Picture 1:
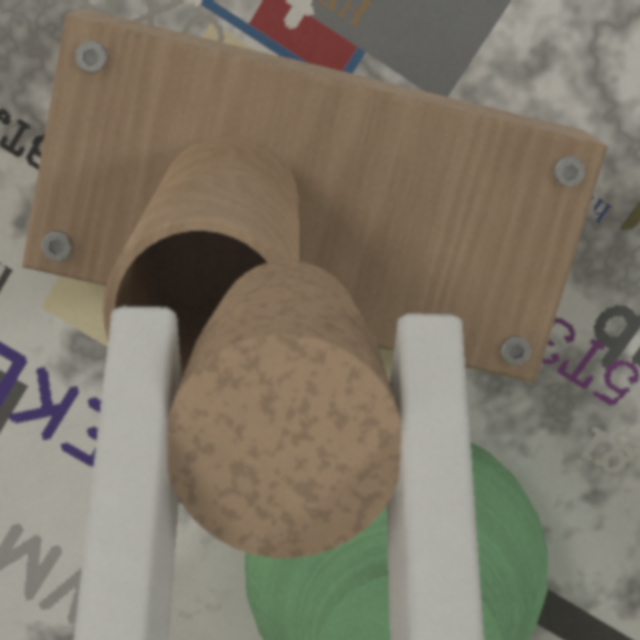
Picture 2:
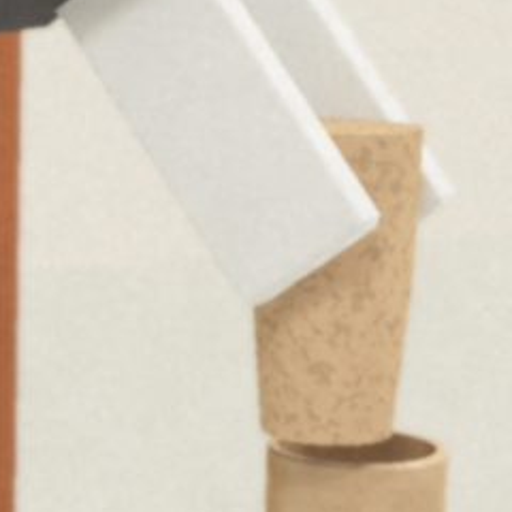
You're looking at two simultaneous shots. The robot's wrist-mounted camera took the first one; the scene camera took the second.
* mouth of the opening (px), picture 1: [201, 315]
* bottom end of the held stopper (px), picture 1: [287, 329]
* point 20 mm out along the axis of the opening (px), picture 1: [188, 365]
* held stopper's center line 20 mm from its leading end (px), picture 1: [286, 382]
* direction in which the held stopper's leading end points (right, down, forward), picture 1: [-0.01, -0.32, 0.95]
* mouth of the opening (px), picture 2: [357, 445]
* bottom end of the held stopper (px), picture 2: [325, 430]
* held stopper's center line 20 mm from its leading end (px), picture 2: [331, 276]
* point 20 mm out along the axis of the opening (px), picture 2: [362, 295]
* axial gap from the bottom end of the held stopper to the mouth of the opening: 4.0 mm
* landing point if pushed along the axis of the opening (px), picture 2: [324, 460]
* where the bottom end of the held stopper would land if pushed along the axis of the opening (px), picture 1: [288, 320]
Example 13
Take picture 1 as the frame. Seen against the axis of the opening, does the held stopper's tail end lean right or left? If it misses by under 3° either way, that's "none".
none
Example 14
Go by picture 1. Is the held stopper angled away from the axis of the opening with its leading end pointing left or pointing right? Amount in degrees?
0°
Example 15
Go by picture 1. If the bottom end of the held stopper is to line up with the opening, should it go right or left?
left
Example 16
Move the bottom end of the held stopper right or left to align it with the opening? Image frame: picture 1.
left
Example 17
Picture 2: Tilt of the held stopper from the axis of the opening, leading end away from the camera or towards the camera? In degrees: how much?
0°
